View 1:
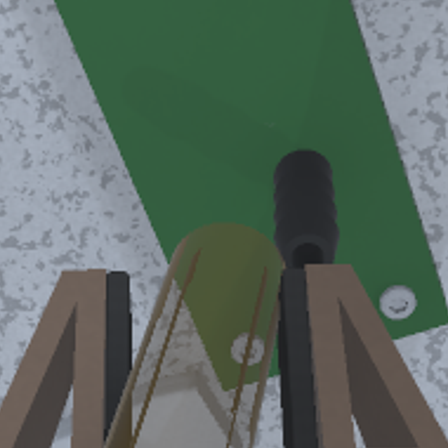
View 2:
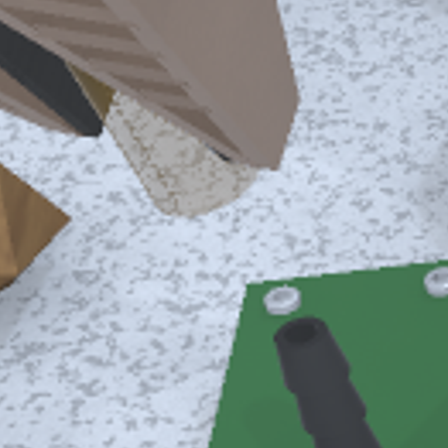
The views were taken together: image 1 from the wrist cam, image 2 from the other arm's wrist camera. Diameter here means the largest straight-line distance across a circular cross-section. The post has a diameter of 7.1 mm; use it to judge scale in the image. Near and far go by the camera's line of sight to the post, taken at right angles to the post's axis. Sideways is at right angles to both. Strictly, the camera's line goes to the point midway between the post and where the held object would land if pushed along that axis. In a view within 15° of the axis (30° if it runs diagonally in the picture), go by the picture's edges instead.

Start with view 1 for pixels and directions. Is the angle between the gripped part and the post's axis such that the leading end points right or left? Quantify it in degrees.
right, 6.4 degrees

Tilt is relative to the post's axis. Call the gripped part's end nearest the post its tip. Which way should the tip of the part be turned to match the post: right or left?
Left

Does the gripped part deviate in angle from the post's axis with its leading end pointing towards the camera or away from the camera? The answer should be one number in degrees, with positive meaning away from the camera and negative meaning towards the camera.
-4.1

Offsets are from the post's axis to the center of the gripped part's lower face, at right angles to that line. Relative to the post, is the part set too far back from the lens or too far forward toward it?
Too far forward toward the lens, 5 mm.

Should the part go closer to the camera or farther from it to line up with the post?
Farther
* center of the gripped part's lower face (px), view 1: (228, 273)
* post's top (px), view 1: (307, 258)
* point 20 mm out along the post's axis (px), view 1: (313, 350)
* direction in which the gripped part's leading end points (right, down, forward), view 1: [0.24, -0.60, 0.77]
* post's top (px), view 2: (300, 333)
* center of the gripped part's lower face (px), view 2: (208, 183)
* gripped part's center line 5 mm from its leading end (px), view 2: (184, 142)
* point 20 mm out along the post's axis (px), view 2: (234, 168)
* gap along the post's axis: 14 mm
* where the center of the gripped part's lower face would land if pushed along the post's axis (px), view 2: (255, 296)
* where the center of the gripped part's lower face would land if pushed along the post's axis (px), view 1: (232, 214)

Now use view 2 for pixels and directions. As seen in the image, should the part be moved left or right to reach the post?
Right

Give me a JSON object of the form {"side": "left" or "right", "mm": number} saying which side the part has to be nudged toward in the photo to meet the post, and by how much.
{"side": "right", "mm": 3}
